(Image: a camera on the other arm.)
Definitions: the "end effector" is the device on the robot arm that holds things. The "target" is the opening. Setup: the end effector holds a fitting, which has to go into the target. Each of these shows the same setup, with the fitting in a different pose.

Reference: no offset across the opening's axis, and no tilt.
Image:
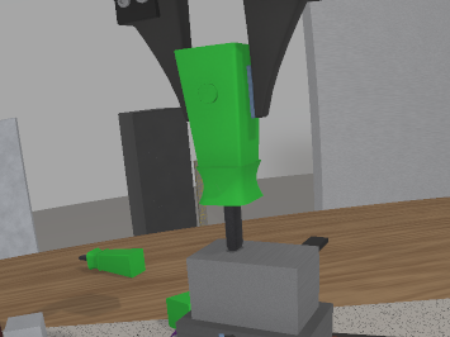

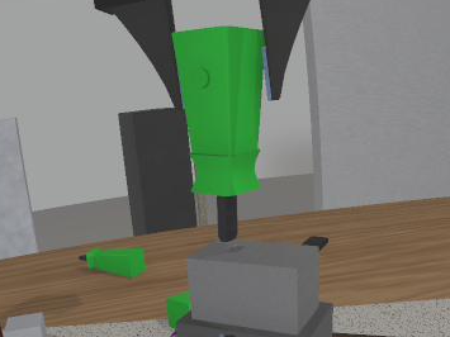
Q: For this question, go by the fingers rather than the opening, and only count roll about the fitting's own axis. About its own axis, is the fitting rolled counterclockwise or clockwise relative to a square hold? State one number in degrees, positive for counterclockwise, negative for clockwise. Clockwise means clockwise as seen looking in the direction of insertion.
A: -29

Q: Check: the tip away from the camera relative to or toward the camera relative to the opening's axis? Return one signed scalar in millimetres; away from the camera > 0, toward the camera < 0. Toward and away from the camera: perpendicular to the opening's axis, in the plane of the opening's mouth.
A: -6

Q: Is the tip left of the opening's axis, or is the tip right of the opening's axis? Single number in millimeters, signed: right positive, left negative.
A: -2

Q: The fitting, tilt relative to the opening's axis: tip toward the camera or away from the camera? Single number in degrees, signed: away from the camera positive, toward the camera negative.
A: +1

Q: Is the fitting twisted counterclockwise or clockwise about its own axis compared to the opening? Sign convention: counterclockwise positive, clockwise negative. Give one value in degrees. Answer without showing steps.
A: -11
